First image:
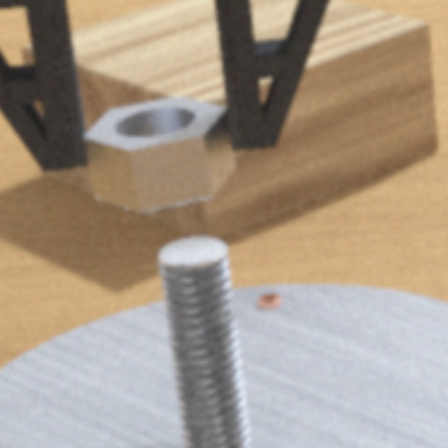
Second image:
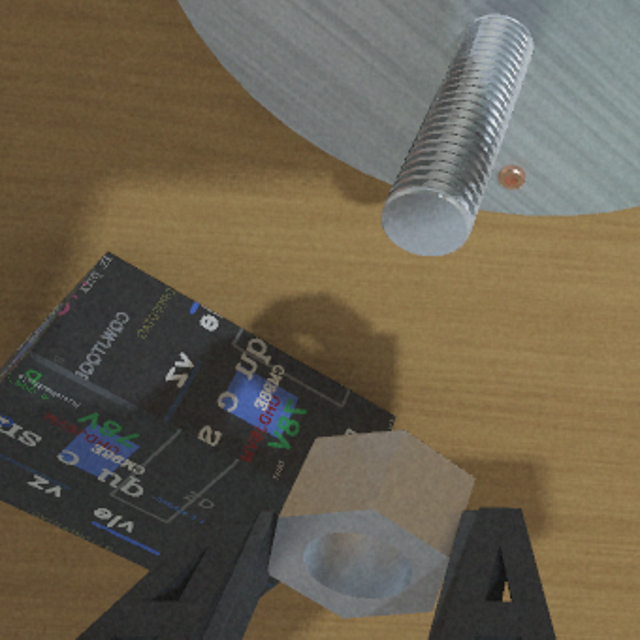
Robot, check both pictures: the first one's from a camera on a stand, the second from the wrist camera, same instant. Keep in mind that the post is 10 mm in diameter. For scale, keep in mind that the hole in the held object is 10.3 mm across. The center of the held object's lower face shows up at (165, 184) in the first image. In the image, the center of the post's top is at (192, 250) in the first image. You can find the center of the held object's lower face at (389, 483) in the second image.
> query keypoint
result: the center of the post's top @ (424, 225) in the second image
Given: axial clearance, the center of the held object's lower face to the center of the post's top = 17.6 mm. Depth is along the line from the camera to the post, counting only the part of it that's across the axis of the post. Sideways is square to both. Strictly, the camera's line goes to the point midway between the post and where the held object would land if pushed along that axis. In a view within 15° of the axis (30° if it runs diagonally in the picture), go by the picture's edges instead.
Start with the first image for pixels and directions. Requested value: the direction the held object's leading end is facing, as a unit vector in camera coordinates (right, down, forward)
[0.11, 0.91, 0.40]

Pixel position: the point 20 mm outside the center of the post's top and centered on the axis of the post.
(175, 116)

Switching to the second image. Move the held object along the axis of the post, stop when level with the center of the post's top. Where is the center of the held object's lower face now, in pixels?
(437, 345)

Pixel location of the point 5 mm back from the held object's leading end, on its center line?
(371, 530)

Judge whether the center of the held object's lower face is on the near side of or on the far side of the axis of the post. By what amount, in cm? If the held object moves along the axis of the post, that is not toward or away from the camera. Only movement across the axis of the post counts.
1.7 cm to the far side

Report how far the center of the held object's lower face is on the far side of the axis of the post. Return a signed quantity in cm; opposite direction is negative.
+1.7

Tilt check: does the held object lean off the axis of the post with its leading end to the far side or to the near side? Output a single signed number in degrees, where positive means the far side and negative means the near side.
-1

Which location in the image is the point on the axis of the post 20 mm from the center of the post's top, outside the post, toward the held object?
(362, 378)

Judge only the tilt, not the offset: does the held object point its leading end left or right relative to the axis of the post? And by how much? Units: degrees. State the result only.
2° right

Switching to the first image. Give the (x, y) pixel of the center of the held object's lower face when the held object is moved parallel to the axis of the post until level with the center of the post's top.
(182, 307)

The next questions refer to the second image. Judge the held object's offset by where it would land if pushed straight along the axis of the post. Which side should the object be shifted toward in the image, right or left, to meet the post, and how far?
Left, 6 mm

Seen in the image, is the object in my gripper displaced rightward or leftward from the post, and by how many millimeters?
Rightward, 6 mm

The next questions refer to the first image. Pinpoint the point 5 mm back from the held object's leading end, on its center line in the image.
(159, 147)
